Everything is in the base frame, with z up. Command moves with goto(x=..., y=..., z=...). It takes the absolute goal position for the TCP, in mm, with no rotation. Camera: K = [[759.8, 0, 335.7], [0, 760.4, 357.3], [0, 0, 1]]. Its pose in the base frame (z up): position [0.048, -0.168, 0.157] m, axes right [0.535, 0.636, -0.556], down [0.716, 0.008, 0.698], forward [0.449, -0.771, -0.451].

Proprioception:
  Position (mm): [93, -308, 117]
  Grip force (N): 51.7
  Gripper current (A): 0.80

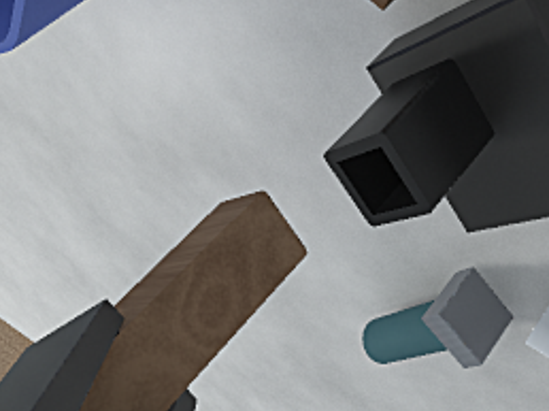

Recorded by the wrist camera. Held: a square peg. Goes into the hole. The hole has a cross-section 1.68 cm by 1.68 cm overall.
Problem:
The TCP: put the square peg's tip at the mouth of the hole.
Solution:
goto(x=107, y=-310, z=82)

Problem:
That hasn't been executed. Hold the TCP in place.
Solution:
goto(x=93, y=-308, z=117)

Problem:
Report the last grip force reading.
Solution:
51.7 N
